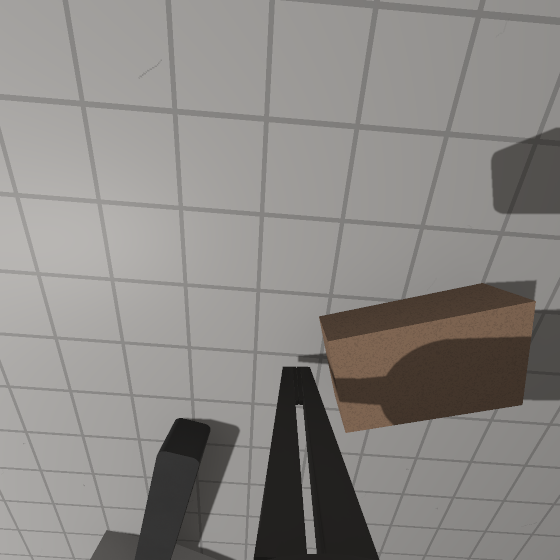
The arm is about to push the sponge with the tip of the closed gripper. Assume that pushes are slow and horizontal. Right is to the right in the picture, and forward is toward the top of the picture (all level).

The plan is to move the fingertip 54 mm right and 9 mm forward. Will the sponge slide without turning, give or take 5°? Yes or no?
Yes
